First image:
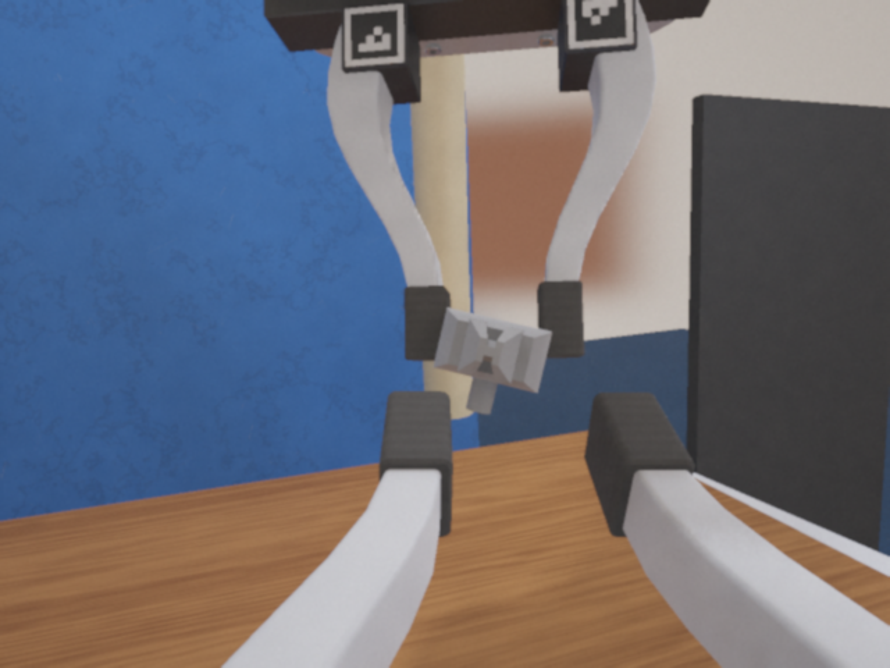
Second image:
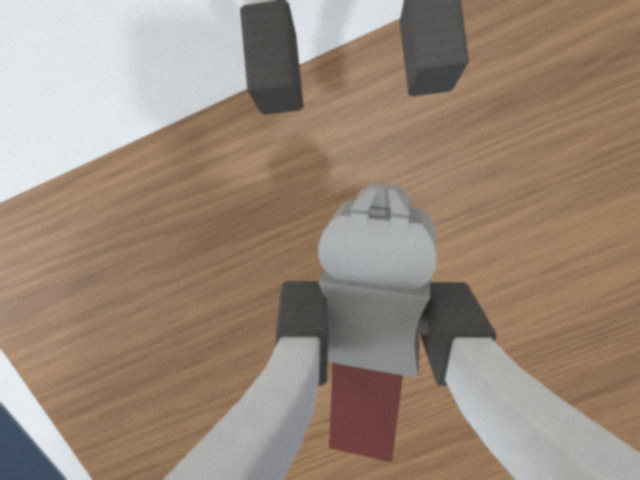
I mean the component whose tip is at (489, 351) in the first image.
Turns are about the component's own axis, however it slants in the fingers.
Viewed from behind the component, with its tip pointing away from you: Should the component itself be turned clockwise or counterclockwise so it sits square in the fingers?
clockwise
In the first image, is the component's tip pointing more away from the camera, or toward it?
toward
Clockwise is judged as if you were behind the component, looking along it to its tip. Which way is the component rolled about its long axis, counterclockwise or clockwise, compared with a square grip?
counterclockwise
